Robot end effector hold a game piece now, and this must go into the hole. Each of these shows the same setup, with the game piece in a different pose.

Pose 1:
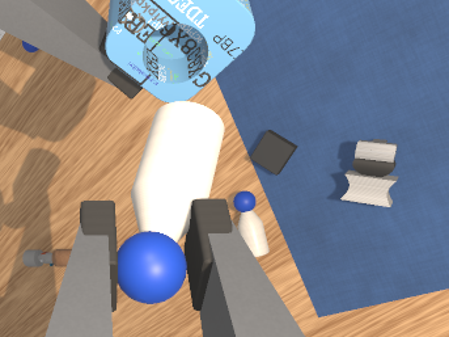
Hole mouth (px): (175, 54)

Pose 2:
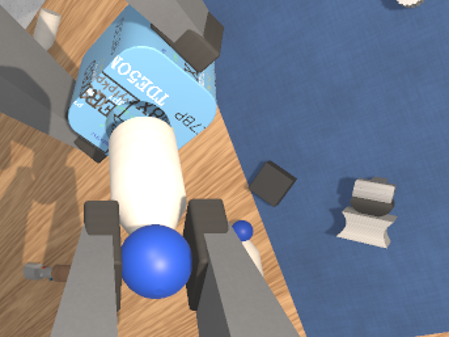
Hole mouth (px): (137, 128)

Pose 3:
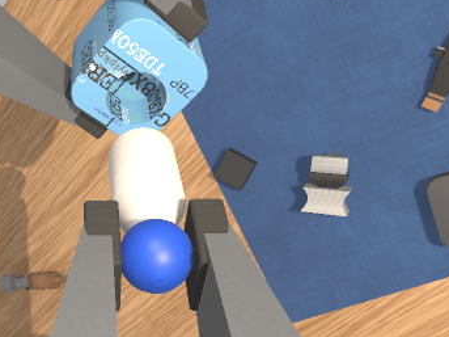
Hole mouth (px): (136, 99)
